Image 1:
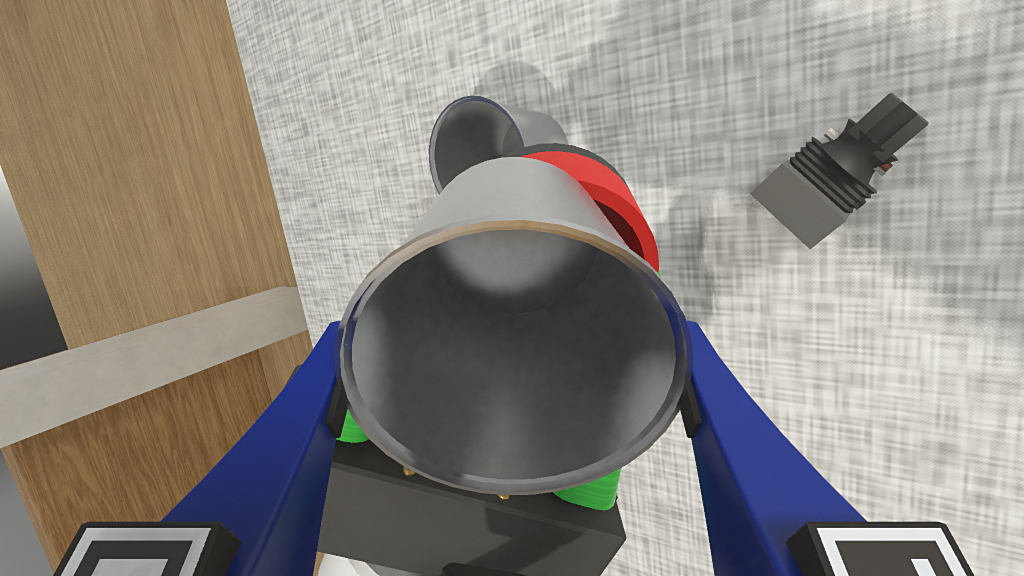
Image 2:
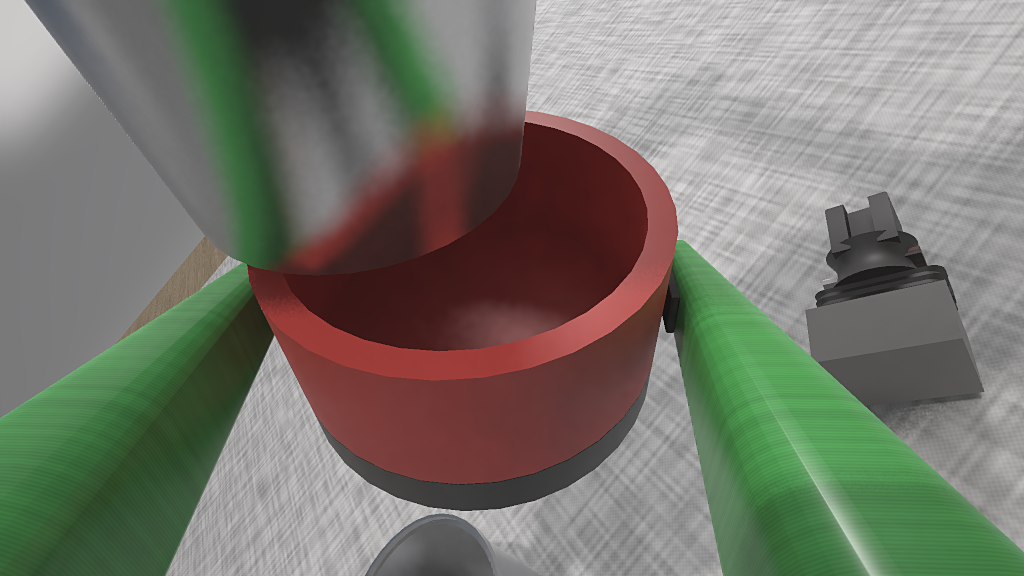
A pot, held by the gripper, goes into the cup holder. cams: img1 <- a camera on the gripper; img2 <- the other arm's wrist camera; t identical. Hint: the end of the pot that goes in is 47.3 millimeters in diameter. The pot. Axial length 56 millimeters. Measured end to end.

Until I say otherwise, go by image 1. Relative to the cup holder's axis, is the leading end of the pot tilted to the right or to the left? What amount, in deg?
0 degrees
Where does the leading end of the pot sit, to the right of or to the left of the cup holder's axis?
left
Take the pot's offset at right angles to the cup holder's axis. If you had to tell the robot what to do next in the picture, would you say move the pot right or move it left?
I'd say move it right.
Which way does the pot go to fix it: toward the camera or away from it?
Away from the camera, 13.8 mm.
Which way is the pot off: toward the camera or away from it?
Toward the camera, 13.8 mm.
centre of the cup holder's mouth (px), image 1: x=555, y=277
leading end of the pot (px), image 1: x=514, y=242
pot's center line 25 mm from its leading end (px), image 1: x=514, y=291
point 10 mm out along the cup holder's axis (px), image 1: x=557, y=296
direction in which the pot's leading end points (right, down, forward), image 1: [0.00, -0.53, 0.85]
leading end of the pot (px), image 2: x=362, y=165
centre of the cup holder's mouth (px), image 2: x=464, y=209
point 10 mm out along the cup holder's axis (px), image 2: x=456, y=147
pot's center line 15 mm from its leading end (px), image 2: x=335, y=68
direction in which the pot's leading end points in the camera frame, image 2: [0.04, 0.71, 0.70]
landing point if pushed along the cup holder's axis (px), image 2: x=366, y=180
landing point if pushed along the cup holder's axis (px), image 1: x=514, y=237
